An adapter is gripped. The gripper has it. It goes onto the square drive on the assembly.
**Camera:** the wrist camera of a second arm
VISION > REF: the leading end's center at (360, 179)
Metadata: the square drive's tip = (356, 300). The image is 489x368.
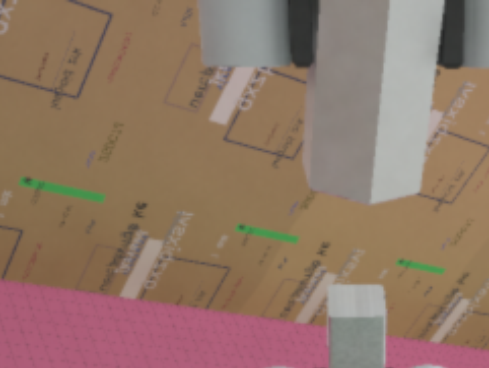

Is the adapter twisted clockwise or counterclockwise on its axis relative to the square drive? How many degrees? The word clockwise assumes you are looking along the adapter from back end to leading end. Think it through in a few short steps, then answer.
Across its leading end, its midline runs from (305, 177) to (413, 181)
Matched to the square drive, that would run from (305, 175) to (414, 184)
So it's rolled about 6° counterclockwise
Final answer: counterclockwise, 6°
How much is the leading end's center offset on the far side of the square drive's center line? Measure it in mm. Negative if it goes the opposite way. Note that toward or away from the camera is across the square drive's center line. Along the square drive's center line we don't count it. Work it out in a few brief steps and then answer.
Leading end at (360, 179), square drive at (356, 300)
Gap along the axis ≈ 12.8 mm
Pushed straight on, it lands at (359, 285)
Its miss has a component of 15.2 px farther from the camera
Scale that way ≈ 4.9 px/mm
Offset = 15.2 / 4.9 = 3.1 mm
Final answer: 3.1
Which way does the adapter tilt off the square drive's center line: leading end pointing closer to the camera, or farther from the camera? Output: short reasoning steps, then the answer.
If it were straight, the adapter would be seen about 63° from end-on
It's seen about 68° from end-on
Its back end leans 68 - 63 = 5° farther from the camera, so its leading end points closer to the camera
Final answer: closer
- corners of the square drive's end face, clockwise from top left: (327, 285), (383, 284), (386, 316), (328, 316)
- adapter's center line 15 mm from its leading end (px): (373, 28)
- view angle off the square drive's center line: 57°
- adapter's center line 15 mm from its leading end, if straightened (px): (361, 31)
